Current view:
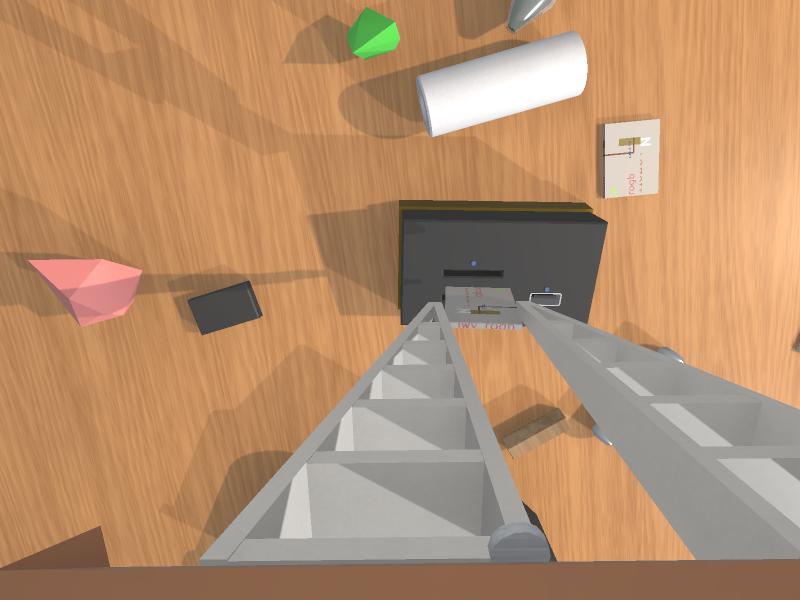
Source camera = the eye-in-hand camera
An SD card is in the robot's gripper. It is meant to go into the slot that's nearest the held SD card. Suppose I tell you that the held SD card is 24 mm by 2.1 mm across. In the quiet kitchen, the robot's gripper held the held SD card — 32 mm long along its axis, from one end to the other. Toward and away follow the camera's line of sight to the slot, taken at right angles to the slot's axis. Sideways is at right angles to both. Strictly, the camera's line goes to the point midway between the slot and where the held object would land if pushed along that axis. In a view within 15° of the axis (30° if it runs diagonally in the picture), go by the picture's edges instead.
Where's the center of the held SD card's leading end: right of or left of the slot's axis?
Left
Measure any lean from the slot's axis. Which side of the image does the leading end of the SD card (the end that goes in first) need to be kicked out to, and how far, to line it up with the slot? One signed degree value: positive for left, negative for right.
5°
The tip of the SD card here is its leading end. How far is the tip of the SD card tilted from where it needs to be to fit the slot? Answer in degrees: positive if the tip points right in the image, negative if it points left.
+5°
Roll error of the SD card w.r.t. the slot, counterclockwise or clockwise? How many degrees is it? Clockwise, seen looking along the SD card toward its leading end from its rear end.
Counterclockwise, 2°
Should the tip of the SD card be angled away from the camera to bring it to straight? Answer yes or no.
no
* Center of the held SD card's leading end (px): (477, 289)
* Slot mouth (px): (472, 273)
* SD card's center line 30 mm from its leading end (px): (482, 323)
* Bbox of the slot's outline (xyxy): [443, 270, 502, 277]
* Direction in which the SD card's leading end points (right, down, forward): [0.10, -0.38, 0.92]
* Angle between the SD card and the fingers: 9°
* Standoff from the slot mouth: 19.1 mm
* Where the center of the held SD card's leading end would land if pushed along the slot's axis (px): (470, 272)
